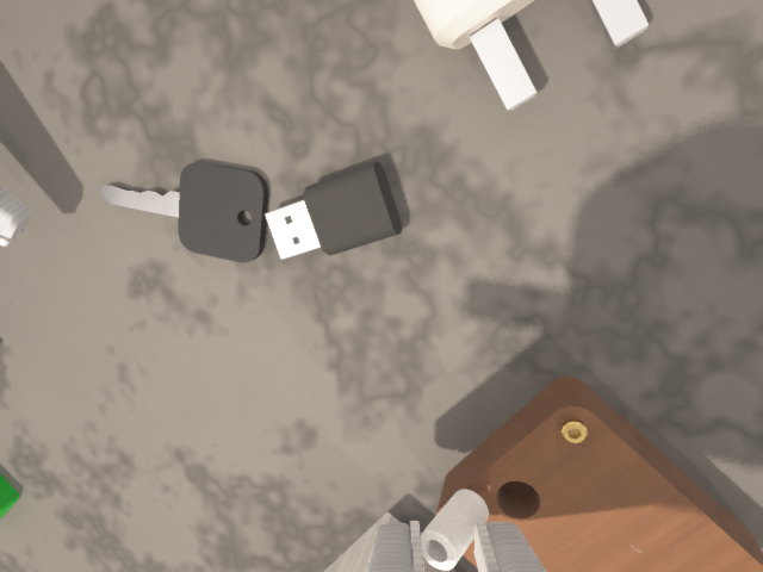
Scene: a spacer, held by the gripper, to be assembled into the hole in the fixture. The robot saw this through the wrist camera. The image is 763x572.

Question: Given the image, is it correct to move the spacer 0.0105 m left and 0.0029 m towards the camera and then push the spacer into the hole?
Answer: No. That move goes the wrong way. Swing the spacer's tail end 20 degrees right, pivoting on its tip. Move the spacer 0.0105 m right and 0.0029 m towards the camera. Then guide it straight in.
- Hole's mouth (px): [518, 500]
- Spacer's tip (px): [470, 507]
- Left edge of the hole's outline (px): [496, 496]
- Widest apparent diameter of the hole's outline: 45 px
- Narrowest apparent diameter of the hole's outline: 36 px
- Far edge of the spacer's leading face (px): [469, 523]
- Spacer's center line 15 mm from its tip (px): [439, 547]
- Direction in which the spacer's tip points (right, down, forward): [0.56, -0.23, 0.79]
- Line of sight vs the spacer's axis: 44 degrees
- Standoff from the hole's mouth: 0.0017 m
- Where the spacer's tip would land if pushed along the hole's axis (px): [471, 502]
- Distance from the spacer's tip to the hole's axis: 0.0109 m
